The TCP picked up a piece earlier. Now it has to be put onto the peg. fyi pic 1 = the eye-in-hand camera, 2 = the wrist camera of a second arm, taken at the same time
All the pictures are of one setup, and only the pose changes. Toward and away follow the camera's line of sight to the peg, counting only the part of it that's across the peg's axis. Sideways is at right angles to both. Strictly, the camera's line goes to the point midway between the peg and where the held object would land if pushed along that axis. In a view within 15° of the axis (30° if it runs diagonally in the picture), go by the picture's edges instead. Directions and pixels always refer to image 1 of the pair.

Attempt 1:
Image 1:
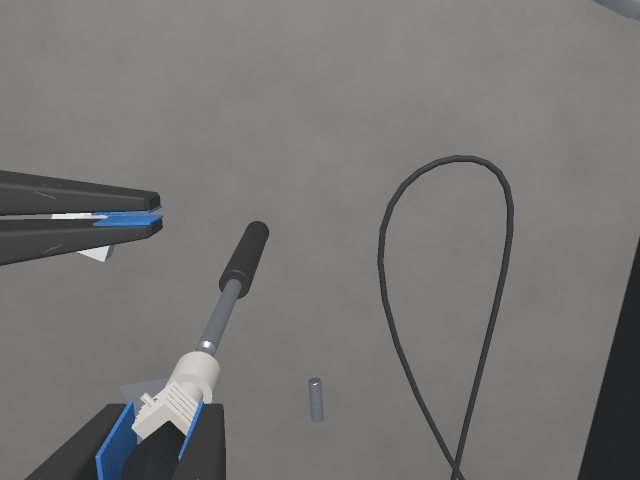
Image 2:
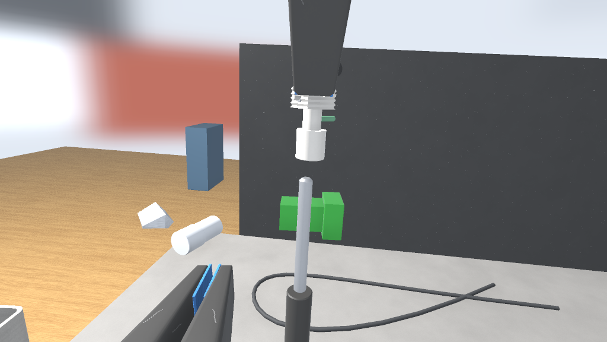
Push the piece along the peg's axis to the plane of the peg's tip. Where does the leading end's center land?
(205, 355)
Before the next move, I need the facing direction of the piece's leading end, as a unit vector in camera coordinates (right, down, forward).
[0.00, -0.27, 0.96]

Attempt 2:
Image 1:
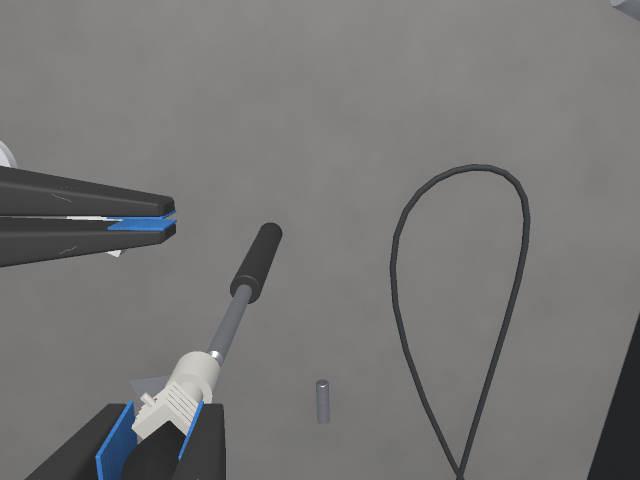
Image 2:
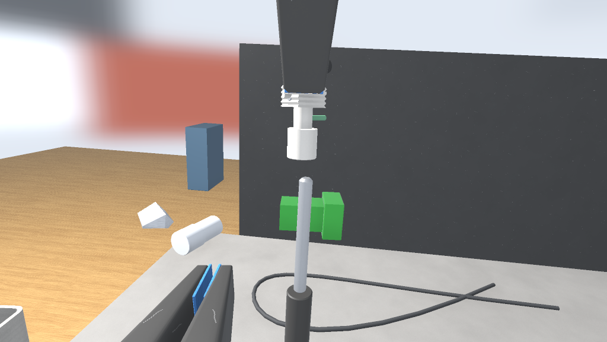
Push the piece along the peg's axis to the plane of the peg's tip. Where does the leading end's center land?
(206, 354)
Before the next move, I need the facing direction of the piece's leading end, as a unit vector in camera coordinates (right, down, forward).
[0.00, -0.27, 0.96]

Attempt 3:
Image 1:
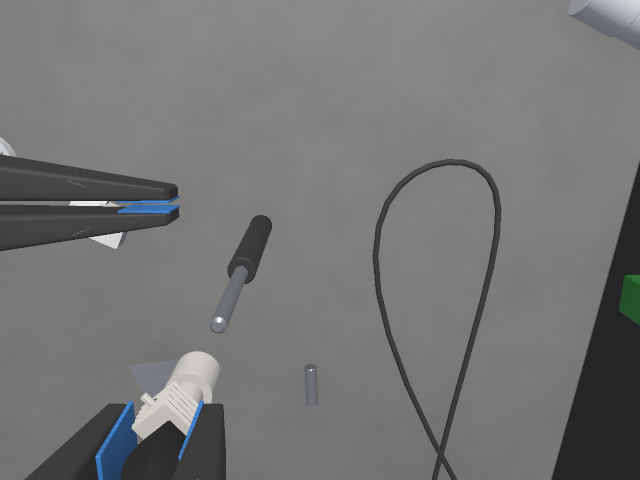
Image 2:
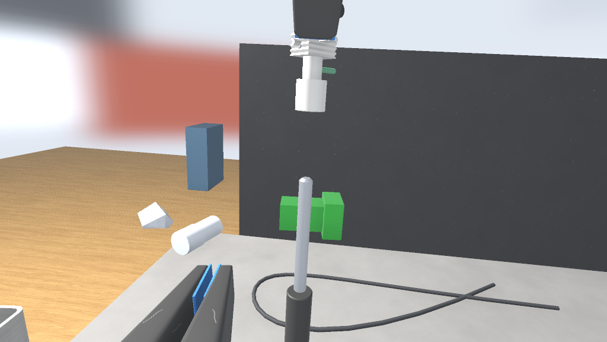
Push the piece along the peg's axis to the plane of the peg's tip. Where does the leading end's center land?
(217, 327)
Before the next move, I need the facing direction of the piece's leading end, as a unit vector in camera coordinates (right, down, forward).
[0.00, -0.27, 0.96]
